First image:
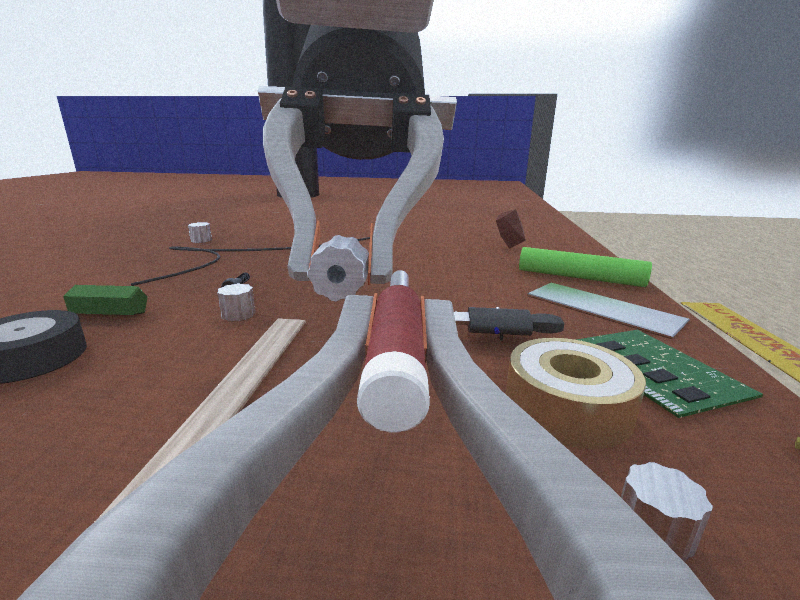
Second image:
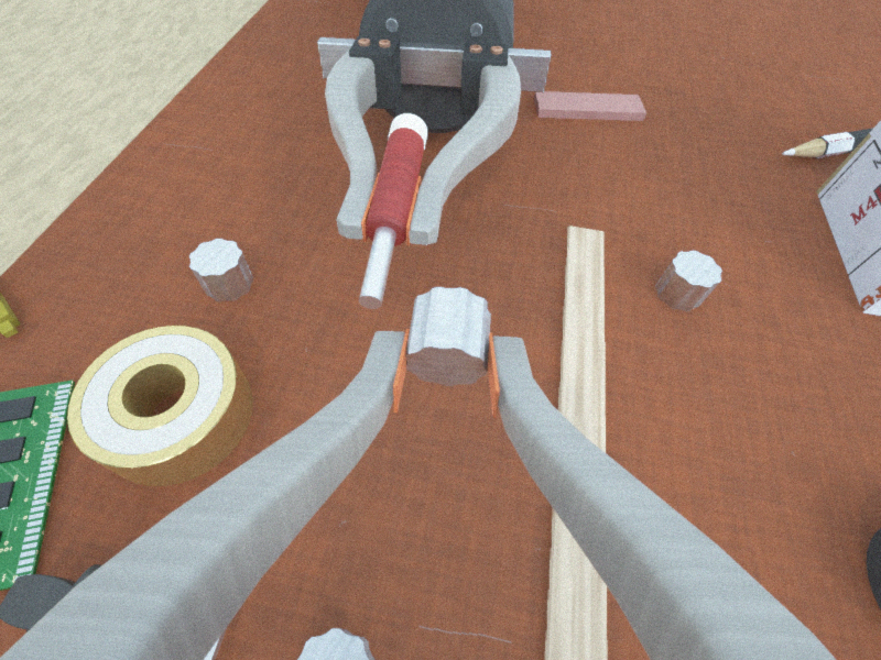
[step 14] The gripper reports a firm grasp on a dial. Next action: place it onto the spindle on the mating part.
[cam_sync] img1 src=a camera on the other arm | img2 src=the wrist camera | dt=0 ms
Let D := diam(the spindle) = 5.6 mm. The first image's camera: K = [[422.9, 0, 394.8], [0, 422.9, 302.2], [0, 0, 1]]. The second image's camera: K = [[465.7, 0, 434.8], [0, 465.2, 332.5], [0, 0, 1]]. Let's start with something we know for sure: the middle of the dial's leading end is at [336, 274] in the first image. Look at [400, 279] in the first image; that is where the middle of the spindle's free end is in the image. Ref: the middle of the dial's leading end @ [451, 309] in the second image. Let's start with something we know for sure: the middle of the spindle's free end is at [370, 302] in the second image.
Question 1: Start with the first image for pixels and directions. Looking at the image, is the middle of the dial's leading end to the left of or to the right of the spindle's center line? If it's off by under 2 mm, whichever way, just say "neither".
Left
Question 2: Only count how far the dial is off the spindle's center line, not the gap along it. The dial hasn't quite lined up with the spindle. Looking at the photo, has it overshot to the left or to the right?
It has overshot to the left.
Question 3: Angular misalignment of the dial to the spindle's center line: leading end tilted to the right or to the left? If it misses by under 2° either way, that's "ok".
ok
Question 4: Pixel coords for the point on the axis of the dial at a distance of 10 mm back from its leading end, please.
[341, 265]
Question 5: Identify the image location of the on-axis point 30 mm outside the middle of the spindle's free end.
[401, 255]
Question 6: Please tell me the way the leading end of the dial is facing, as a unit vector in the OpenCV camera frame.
[-0.03, 0.35, -0.94]
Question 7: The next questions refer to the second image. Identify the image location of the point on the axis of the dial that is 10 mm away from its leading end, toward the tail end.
[447, 345]
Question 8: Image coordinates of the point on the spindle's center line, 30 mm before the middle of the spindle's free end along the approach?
[343, 418]
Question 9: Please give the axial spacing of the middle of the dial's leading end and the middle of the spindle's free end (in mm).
0.1 mm
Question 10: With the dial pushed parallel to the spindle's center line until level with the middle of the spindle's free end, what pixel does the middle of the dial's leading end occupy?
[452, 308]
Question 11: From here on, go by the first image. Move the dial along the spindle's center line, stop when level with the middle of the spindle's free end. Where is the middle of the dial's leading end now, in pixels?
[336, 274]
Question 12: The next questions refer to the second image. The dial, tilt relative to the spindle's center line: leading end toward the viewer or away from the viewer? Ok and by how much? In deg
0°
